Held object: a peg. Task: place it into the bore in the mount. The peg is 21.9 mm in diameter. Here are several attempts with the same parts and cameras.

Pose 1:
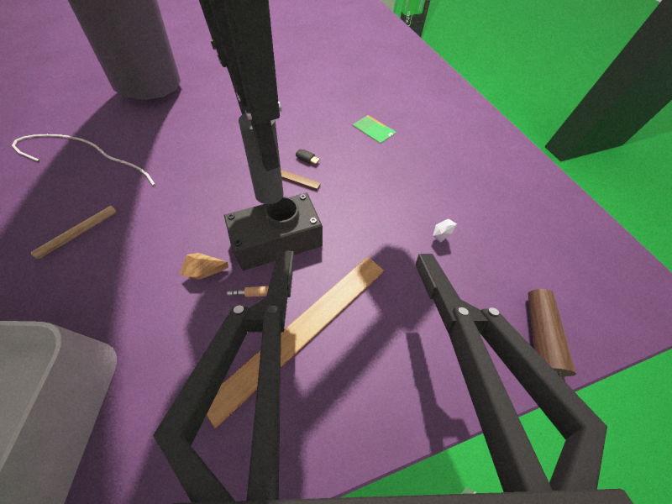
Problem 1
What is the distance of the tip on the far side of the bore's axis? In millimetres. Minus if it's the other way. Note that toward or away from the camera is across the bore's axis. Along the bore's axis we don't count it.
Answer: 15.7

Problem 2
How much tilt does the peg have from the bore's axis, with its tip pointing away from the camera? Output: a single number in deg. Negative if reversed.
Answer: -4.4
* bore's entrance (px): (281, 208)

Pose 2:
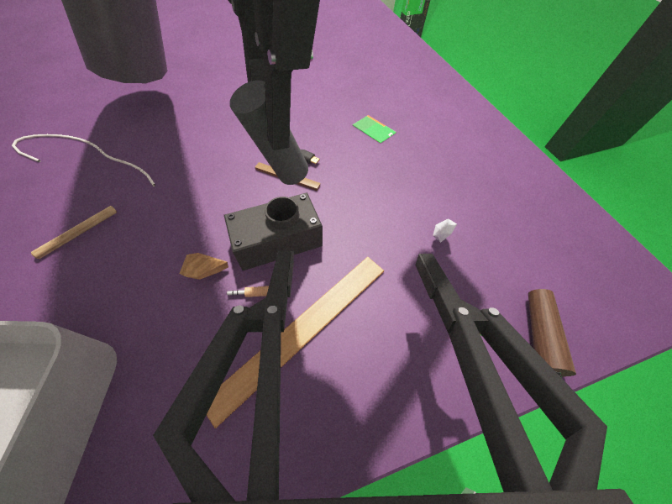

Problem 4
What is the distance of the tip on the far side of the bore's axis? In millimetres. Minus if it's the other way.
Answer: 7.0

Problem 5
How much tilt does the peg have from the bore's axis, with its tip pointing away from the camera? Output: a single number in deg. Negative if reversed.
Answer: 6.2
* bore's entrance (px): (281, 208)

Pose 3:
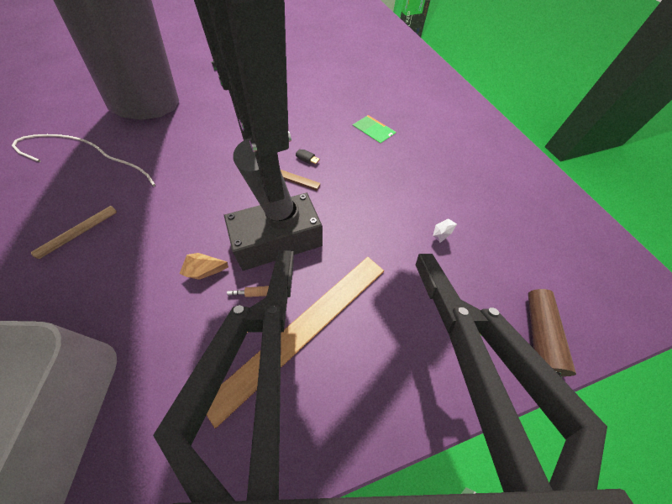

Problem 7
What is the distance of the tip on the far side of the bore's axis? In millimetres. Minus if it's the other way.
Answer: -1.7

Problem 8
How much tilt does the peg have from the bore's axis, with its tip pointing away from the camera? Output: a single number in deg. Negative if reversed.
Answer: 10.8
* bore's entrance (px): (281, 208)

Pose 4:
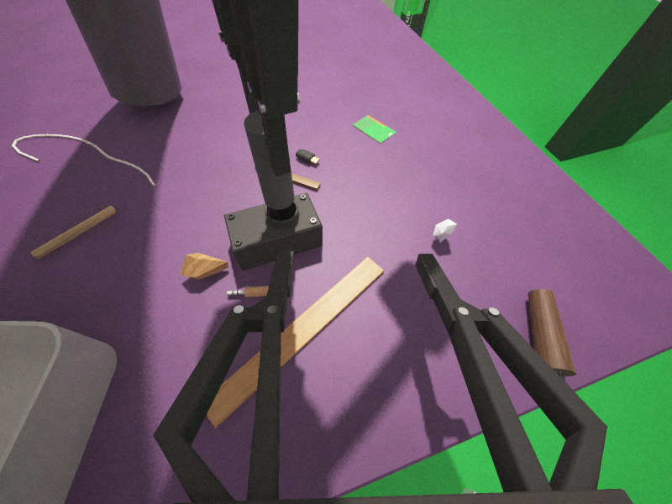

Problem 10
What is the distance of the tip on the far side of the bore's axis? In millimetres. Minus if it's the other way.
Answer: 0.0

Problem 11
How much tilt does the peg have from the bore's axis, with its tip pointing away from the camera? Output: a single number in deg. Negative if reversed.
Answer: 0.0
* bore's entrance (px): (281, 208)

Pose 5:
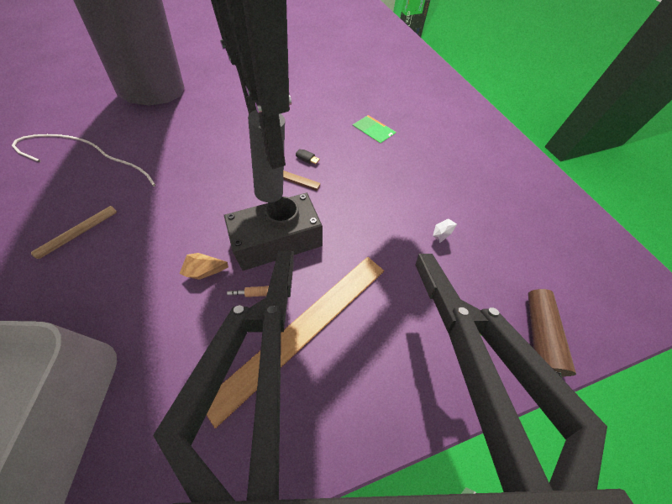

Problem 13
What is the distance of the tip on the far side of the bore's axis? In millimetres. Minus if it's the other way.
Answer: 16.5

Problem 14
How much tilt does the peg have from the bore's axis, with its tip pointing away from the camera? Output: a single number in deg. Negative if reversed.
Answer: -1.4
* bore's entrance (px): (281, 208)

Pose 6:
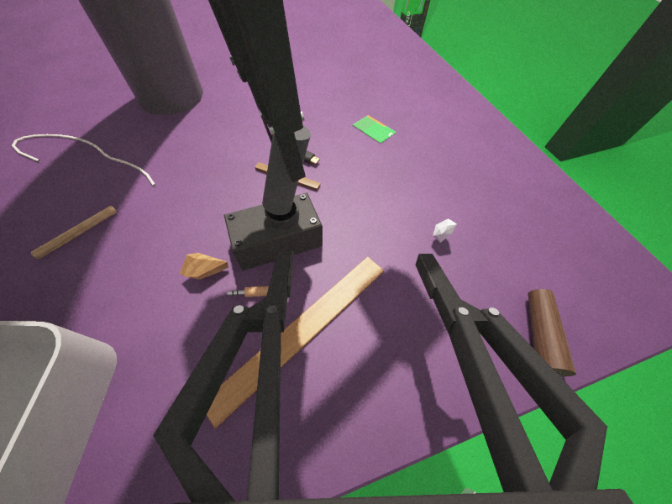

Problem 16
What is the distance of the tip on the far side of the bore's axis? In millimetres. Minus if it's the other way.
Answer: 1.8

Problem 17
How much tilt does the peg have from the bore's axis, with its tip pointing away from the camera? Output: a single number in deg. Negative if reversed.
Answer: -4.7
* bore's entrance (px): (281, 208)

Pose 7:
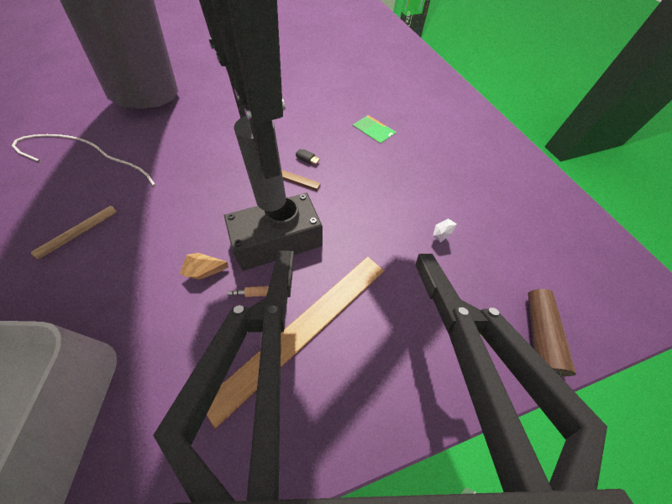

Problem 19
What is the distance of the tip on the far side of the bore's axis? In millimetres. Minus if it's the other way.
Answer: 3.0

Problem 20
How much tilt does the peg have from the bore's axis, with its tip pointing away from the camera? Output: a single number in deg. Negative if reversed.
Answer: 0.1
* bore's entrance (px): (281, 208)

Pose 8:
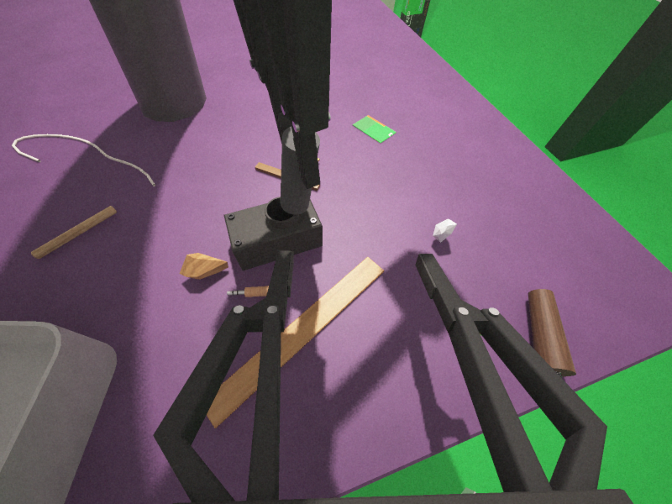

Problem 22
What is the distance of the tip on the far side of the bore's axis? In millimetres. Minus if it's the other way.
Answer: 2.5

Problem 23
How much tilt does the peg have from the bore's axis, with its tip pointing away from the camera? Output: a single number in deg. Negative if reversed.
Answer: 4.9
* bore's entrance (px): (281, 208)
